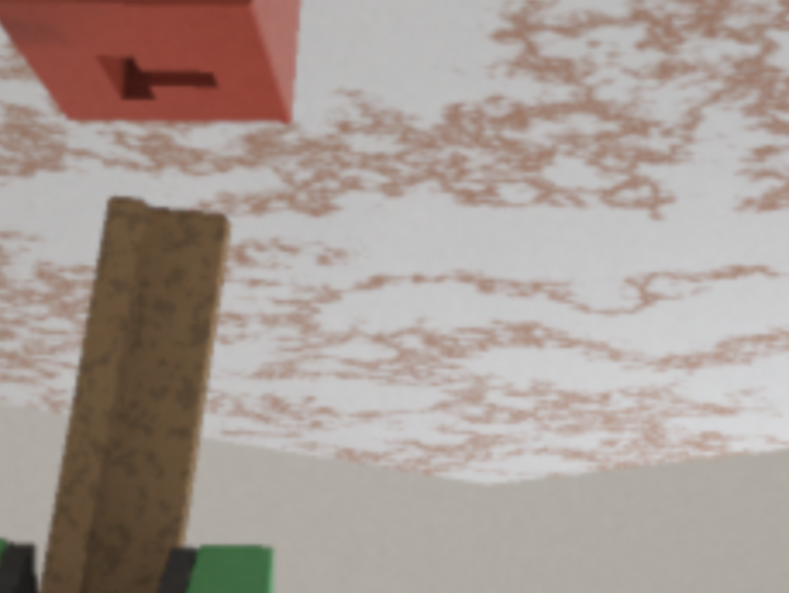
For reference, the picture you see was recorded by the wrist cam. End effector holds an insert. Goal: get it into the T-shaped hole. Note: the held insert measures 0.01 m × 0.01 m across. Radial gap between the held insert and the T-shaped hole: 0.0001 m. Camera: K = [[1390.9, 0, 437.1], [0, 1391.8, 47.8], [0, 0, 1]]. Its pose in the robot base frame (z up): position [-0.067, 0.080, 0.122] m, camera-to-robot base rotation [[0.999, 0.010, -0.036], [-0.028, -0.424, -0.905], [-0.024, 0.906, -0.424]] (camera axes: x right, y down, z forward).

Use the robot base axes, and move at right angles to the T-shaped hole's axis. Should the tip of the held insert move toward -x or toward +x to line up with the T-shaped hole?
-x
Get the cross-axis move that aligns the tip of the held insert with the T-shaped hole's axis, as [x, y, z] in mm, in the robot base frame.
[-2.7, -0.3, 0.0]
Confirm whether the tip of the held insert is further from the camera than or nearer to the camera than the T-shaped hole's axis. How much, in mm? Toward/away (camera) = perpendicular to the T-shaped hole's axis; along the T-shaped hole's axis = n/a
0.9 mm nearer
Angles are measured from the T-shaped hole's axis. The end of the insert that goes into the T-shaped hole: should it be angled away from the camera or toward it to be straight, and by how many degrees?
Away from the camera, 8°
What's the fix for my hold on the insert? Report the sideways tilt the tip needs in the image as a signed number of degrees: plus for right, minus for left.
-3°
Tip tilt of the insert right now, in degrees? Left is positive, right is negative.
-3°
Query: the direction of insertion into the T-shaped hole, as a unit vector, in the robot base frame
[0.00, 0.00, -1.00]
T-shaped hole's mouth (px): [162, 79]
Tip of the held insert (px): [175, 210]
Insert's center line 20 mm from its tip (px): [138, 439]
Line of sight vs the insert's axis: 80°
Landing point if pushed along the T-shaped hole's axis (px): [189, 78]
